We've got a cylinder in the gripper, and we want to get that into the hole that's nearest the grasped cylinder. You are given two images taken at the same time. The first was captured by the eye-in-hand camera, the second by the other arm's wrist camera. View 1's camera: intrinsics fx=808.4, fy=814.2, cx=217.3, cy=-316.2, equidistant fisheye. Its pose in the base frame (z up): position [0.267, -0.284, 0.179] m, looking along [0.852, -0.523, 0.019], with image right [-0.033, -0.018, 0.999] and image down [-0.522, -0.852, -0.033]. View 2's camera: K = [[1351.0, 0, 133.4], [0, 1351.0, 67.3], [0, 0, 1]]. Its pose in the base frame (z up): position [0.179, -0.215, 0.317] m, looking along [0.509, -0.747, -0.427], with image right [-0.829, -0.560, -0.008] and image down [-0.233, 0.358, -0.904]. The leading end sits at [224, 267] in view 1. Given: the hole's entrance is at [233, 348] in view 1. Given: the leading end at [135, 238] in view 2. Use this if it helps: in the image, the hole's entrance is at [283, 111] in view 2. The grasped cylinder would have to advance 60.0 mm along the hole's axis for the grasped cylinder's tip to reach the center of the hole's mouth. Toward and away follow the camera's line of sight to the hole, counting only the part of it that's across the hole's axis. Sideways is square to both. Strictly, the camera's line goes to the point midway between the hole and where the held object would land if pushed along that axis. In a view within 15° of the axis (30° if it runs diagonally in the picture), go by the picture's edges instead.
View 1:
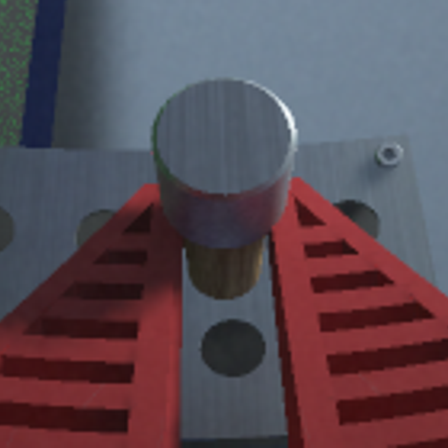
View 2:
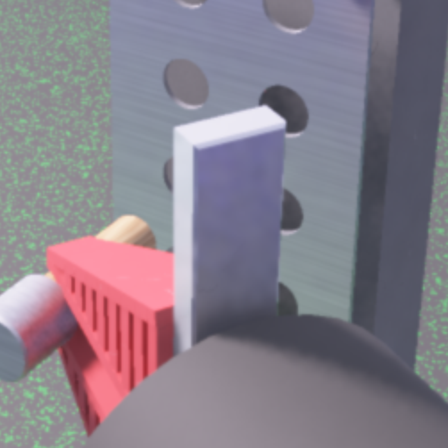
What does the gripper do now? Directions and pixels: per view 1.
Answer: It's lined up and straight, so guide it straight in.
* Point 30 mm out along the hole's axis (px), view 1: [232, 313]
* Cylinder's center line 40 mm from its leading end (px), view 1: [223, 141]
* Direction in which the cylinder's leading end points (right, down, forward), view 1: [0.01, 0.85, 0.52]
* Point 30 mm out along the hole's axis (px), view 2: [213, 167]
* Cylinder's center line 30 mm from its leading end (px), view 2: [37, 315]
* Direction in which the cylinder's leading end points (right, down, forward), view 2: [0.56, -0.35, 0.75]
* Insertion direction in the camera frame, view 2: [0.56, -0.36, 0.75]
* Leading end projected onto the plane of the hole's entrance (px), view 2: [286, 116]
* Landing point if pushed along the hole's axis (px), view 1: [227, 352]
